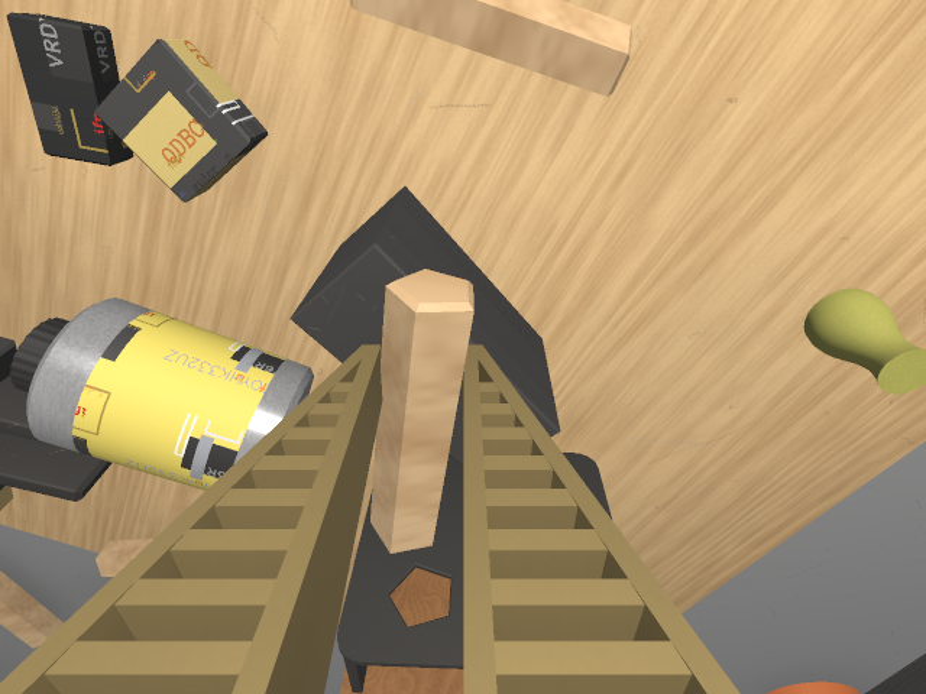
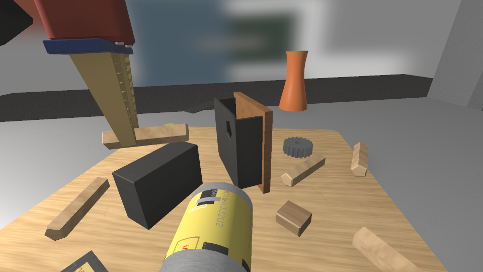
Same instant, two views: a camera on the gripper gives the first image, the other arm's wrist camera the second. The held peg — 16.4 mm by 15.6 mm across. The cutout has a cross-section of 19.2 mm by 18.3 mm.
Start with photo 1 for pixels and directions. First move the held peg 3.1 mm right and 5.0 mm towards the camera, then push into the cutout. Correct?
Not yet. That move goes the wrong way. Tilt the held peg's tail end 8° left, pivoting on its tip. Move the held peg 3.1 mm right and 5.0 mm away from the camera. Then slide it straight in.
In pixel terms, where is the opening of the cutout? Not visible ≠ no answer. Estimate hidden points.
(422, 593)
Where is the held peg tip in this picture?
(405, 527)
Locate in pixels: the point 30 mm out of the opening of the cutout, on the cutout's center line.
(417, 528)
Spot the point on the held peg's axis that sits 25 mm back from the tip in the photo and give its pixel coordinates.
(414, 455)
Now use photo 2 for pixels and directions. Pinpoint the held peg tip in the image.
(188, 131)
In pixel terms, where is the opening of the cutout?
(228, 129)
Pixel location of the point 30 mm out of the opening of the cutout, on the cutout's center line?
(197, 134)
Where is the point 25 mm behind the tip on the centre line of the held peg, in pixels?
(158, 134)
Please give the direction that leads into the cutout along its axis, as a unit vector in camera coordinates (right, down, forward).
[0.94, -0.17, 0.29]
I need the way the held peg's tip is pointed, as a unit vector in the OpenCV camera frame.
[0.98, -0.11, 0.16]
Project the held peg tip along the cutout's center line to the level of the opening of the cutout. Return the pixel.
(228, 125)
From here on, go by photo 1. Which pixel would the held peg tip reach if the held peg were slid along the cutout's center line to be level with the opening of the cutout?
(413, 612)
